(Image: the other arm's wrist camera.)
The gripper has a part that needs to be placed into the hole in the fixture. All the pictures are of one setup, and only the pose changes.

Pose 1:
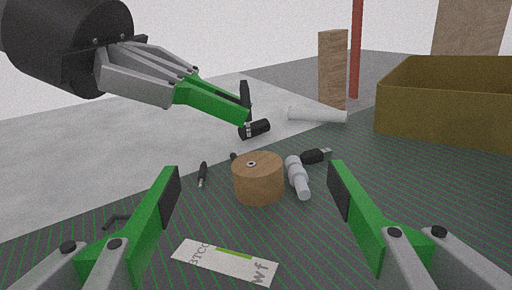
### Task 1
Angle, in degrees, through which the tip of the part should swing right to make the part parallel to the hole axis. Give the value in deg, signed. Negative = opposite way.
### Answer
+1.7
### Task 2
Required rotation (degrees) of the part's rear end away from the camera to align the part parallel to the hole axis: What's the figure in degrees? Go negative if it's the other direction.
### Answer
-5.2
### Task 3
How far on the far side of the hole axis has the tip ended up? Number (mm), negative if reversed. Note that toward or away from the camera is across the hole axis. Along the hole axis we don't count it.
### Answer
-0.3
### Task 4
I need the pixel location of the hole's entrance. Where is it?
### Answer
(251, 163)
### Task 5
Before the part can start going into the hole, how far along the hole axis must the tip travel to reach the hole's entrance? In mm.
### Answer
26.5 mm

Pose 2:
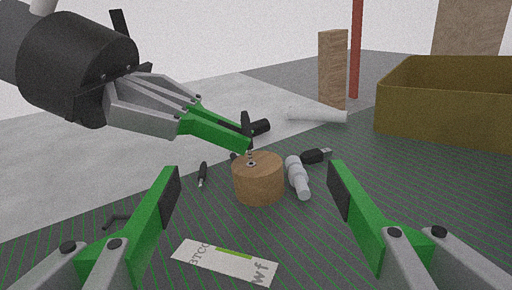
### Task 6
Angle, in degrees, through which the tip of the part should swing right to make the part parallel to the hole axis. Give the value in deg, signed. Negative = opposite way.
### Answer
0.0
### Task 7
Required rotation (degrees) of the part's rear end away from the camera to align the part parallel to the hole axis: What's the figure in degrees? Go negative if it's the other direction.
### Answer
0.0
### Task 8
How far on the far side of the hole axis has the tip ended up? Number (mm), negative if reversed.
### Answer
0.0
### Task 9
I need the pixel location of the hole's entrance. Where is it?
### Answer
(251, 163)
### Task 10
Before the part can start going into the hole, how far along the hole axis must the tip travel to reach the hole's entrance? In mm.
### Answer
1.8 mm

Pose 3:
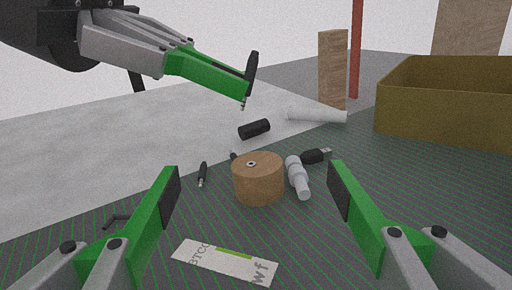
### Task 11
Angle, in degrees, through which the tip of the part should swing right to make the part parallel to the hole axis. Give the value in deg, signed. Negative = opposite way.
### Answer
+18.5
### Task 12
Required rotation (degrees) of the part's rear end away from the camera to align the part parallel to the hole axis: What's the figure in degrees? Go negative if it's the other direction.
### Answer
+10.7
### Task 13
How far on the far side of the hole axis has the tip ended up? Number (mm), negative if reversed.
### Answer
-4.7
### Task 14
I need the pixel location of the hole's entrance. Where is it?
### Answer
(251, 163)
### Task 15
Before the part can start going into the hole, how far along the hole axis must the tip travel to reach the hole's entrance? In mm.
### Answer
52.0 mm

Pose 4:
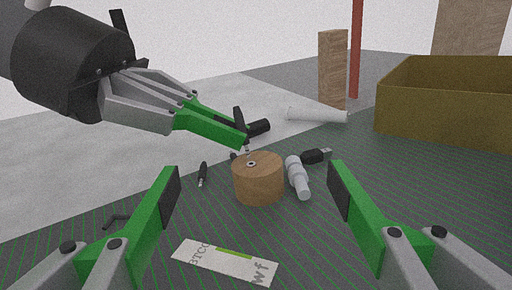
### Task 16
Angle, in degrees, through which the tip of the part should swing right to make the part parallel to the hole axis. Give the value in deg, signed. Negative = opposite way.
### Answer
-6.2
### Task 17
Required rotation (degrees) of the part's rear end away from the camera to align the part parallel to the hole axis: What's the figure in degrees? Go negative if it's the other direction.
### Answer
-8.2
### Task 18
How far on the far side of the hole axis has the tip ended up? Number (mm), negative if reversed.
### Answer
-1.0
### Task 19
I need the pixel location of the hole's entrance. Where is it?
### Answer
(251, 163)
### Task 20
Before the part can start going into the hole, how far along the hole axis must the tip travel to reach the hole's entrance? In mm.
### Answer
5.9 mm

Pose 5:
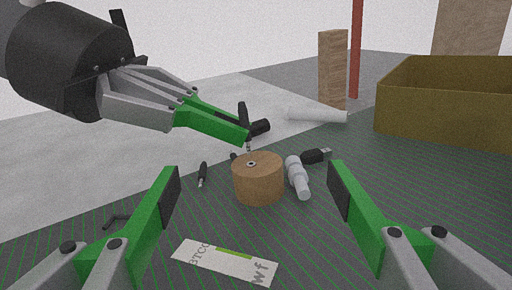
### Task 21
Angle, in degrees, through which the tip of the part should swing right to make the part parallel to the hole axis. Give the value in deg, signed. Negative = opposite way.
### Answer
-0.9
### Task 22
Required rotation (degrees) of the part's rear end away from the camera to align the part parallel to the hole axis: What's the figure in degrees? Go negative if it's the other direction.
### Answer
-1.1
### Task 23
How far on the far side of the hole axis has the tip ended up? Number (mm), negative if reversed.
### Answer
-2.9
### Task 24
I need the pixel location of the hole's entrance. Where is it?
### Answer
(251, 163)
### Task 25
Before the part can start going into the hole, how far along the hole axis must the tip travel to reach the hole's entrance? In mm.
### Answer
10.6 mm

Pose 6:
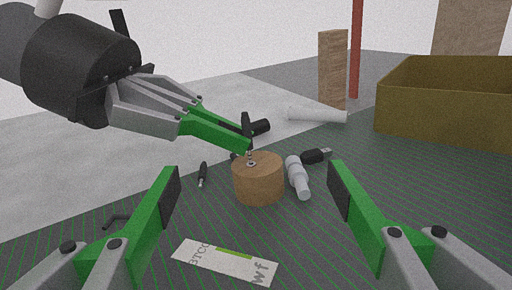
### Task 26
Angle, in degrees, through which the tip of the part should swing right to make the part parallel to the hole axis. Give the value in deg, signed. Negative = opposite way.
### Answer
+0.7
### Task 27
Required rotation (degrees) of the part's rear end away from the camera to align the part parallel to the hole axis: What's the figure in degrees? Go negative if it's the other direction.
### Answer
-2.4
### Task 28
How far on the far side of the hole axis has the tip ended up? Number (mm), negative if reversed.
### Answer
+1.0
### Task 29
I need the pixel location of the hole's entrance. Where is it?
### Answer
(251, 163)
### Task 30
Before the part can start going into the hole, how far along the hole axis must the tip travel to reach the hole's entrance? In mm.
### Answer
0.2 mm

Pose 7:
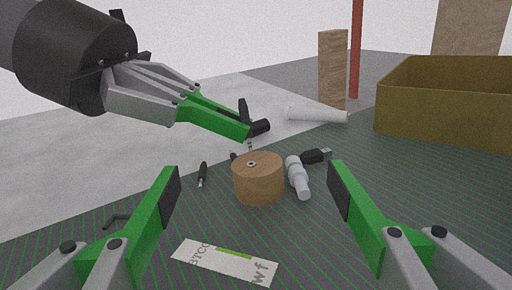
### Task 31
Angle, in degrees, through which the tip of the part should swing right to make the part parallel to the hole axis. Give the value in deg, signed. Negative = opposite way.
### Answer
-2.3
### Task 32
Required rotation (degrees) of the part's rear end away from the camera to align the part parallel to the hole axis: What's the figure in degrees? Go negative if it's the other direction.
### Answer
-1.9
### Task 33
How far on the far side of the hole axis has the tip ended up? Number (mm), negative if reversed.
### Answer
+1.8
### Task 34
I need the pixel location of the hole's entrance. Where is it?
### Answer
(251, 163)
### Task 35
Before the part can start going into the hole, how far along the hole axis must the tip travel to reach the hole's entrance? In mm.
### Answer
11.7 mm

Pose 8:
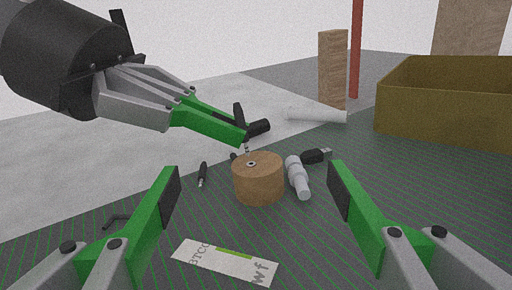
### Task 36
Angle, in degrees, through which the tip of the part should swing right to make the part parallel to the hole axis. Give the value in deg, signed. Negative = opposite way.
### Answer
-4.5
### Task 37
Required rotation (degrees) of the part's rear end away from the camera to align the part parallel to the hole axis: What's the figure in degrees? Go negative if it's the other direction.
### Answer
-2.9
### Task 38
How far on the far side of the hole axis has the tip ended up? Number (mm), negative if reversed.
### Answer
-4.7
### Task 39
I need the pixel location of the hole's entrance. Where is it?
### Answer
(251, 163)
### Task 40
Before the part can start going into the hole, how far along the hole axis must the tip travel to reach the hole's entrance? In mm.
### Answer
10.8 mm
